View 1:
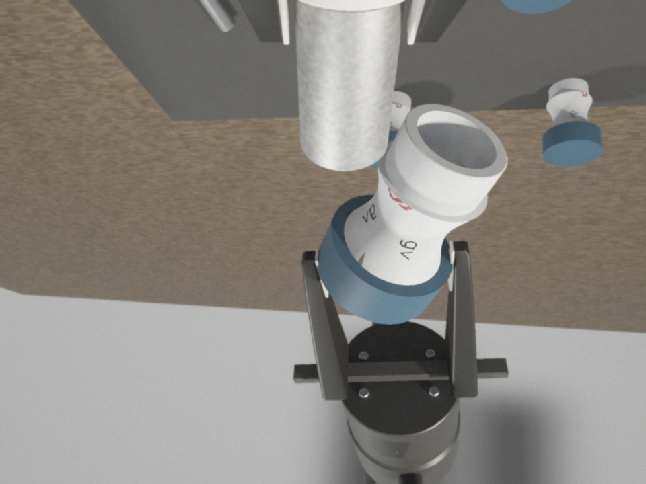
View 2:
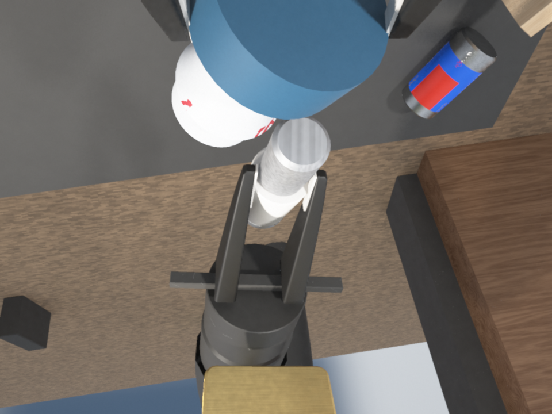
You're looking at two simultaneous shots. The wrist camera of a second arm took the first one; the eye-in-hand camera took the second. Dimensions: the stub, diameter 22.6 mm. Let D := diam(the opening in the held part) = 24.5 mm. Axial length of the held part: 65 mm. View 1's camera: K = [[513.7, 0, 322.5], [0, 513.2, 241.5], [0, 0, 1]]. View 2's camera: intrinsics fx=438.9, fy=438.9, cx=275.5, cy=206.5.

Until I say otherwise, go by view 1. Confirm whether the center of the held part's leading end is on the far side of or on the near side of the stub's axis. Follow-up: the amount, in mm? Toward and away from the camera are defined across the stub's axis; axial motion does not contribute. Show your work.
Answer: View 1: leading end at (457, 138), stub at (343, 147)
View 2: leading end at (216, 104), stub at (302, 141)
Let g be the gap along the axis, d the offset away from view 1's camera, and s the offset to the right in view 1
s ≈ 30.1 mm
In view 1 it looks -3.3 mm out along the axis: 0.77 g - 0.63 d + 0.09 s = -3.3
In view 2 it looks -5.5 mm out along the axis: 0.41 g + 0.69 d - 0.59 s = -5.5
Solving: g = 4.5 mm, d = 15.1 mm
So: Far side, 15.1 mm
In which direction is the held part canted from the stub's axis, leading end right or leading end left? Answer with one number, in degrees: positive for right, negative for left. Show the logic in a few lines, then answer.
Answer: Leading end at (457, 138)
50 mm back along its center line: (389, 247)
If it were straight, that would be at (429, 249)
The difference has a component of 39.8 px left
At about 2.85 px/mm, that's 39.8 / 2.85 = 14.0 mm
Its back end leans asin(14.0 / 50) = 16° that way, so its leading end points right
So: +16
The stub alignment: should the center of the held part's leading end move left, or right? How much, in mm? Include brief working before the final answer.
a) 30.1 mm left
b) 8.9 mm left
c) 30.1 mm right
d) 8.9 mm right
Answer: Leading end at (457, 138), stub at (343, 147)
Gap along the axis ≈ 4.6 mm
Pushed straight on, it lands at (460, 125)
Its miss has a component of 112.4 px right
Scale that way ≈ 3.74 px/mm
Offset = 112.4 / 3.74 = 30.1 mm
So: a
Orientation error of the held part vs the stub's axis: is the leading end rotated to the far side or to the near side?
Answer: Far side
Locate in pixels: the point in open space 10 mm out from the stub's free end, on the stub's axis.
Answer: (342, 175)
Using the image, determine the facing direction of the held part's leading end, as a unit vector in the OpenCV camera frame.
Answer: [0.28, -0.62, -0.73]
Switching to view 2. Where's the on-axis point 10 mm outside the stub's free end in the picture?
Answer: (308, 131)
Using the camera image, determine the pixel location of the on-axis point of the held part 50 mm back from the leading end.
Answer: (279, 29)
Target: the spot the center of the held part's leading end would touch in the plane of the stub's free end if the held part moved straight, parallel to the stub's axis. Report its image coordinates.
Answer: (215, 109)
